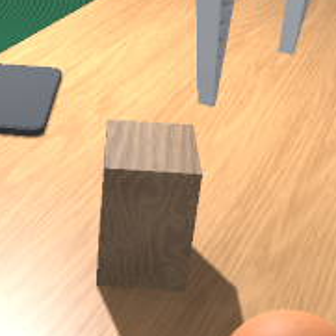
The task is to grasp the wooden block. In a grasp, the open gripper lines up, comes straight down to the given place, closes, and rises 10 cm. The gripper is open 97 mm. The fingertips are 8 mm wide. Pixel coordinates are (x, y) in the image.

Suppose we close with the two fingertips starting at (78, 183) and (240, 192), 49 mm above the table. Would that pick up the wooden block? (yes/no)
yes
